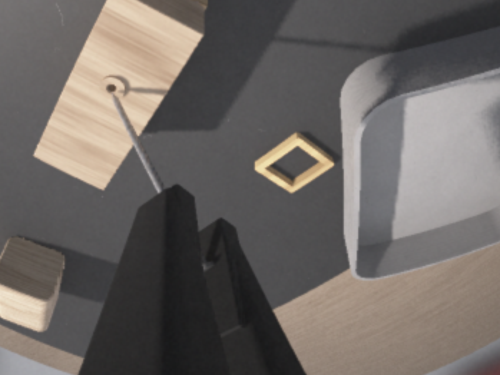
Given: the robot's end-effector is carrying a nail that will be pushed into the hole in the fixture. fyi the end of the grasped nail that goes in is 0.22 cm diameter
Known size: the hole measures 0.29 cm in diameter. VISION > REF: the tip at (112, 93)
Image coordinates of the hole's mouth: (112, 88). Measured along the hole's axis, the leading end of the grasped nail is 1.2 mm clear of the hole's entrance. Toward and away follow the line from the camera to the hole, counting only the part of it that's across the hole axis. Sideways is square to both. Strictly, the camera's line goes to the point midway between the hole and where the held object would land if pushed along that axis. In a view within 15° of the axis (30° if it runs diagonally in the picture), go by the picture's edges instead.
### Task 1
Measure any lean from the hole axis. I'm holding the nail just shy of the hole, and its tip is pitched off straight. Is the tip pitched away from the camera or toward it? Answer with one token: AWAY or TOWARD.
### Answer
TOWARD
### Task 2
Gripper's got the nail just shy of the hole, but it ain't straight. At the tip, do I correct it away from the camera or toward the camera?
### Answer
Away
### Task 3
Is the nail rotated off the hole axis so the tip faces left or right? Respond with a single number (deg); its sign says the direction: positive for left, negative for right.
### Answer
33
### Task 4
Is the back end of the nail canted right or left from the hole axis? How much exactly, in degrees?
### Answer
33 degrees right
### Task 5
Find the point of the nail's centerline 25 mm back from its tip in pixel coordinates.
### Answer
(142, 152)
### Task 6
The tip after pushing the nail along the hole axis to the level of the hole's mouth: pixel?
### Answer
(113, 91)
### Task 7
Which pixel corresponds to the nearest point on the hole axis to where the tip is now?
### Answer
(111, 90)
